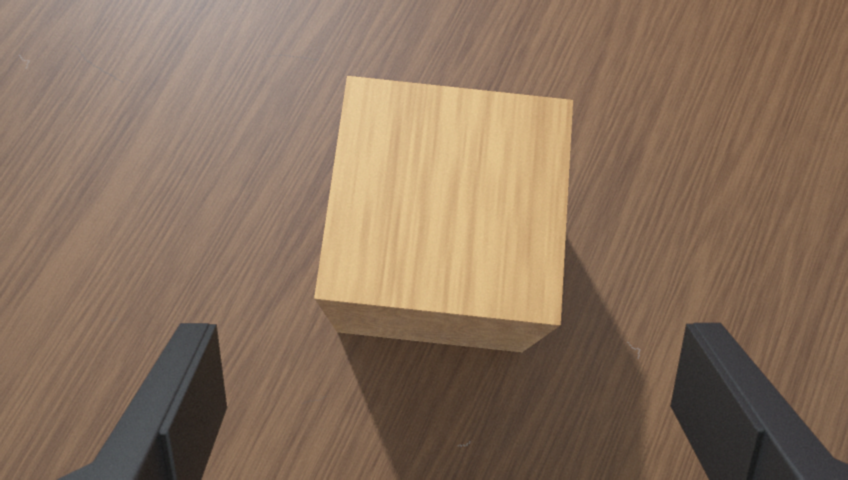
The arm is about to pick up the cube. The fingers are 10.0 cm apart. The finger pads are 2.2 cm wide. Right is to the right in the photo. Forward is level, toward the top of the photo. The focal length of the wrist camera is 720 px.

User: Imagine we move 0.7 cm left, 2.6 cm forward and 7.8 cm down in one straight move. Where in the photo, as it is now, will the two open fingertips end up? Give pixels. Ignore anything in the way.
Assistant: (265, 309) and (564, 309)

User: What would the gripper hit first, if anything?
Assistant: The table

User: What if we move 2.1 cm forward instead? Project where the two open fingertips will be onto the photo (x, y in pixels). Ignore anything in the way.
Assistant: (229, 273) and (668, 274)

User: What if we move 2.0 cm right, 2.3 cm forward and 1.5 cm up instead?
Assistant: (312, 247) and (790, 248)
